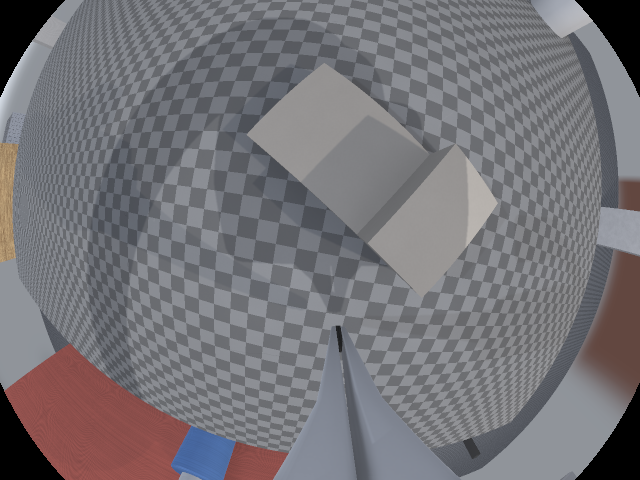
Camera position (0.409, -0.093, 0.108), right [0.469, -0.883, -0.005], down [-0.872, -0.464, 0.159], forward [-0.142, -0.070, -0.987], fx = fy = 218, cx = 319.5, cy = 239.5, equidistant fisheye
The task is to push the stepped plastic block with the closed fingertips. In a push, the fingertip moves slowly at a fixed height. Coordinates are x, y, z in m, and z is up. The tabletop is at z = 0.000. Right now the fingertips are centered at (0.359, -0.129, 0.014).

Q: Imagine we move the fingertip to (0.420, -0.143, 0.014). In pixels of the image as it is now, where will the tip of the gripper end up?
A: (425, 237)

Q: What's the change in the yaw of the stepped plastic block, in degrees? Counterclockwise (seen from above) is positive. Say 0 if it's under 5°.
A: 24

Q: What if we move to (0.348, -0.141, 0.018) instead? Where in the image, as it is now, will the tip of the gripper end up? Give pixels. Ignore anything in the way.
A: (348, 358)

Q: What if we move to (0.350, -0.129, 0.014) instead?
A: (328, 343)
